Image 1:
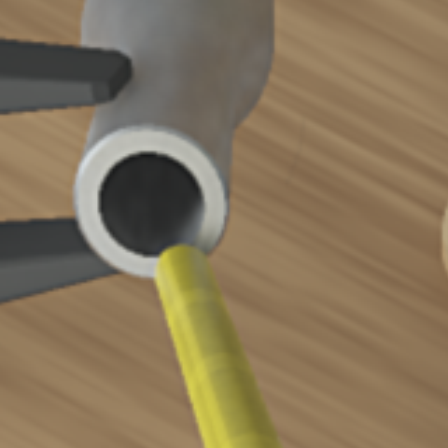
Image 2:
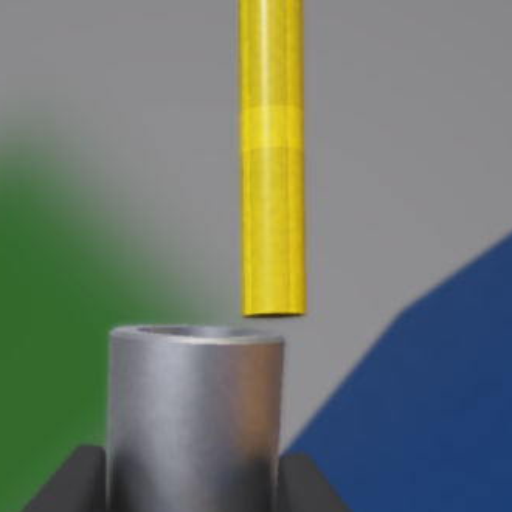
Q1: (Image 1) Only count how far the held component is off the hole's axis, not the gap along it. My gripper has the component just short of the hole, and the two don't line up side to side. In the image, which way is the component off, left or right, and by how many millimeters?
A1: Right, 4 mm
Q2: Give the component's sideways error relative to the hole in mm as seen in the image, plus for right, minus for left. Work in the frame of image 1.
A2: +4 mm
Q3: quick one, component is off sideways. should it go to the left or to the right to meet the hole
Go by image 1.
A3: to the left
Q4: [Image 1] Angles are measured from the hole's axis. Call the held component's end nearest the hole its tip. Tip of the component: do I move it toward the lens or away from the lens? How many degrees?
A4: Toward the lens, 6°
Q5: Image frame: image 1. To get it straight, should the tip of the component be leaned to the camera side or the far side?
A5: Lean it 6° to the camera side.
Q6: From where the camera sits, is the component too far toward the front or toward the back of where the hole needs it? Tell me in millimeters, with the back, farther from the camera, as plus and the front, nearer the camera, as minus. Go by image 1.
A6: +6 mm
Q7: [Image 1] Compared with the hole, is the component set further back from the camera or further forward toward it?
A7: Further back
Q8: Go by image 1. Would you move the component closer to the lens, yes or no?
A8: Yes
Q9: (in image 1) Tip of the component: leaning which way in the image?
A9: Left
